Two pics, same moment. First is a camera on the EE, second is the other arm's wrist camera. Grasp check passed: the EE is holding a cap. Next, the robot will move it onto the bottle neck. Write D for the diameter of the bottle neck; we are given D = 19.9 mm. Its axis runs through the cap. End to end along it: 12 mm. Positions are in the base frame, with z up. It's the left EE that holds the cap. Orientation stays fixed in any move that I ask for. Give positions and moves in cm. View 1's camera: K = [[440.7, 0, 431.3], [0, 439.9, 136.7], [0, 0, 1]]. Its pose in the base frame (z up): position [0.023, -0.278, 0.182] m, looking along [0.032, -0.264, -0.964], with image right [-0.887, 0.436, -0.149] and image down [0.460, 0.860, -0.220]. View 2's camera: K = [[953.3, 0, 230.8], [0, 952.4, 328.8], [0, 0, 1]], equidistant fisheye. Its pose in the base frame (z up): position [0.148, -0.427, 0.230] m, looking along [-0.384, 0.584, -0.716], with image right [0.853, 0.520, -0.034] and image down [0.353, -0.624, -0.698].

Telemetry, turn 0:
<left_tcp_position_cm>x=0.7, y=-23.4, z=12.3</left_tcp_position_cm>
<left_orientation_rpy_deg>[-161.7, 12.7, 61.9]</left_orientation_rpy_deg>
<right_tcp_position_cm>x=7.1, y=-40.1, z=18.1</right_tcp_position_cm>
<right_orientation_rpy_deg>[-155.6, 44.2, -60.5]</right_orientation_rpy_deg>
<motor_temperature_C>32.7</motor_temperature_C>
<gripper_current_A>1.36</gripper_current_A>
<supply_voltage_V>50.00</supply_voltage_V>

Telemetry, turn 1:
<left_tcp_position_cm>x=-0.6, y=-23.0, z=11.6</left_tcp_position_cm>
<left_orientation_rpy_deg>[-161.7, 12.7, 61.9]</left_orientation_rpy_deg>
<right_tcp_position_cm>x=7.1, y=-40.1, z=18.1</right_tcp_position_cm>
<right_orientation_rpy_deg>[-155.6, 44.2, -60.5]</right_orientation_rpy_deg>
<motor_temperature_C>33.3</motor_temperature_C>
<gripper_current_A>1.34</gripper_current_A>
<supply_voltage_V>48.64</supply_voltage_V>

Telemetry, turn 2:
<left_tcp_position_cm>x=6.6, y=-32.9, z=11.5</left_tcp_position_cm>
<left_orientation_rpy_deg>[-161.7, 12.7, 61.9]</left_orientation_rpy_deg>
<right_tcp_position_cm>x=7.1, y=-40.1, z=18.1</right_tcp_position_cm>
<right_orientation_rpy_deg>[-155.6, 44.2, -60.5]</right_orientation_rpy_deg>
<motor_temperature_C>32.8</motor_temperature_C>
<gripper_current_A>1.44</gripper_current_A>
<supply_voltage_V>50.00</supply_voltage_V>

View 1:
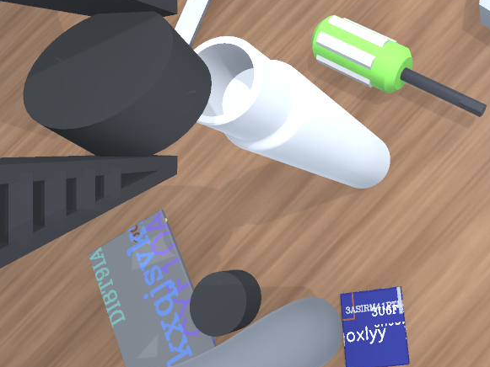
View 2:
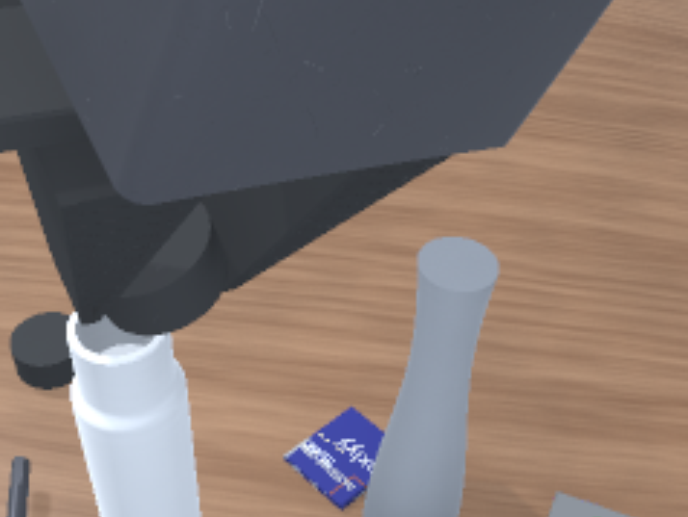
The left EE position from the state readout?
x=6.6, y=-32.9, z=11.5
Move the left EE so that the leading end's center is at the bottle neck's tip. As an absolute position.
x=5.7, y=-33.4, z=10.4
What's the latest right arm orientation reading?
[-155.6, 44.2, -60.5]
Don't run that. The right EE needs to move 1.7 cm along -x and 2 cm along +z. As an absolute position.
x=5.4, y=-40.1, z=20.1
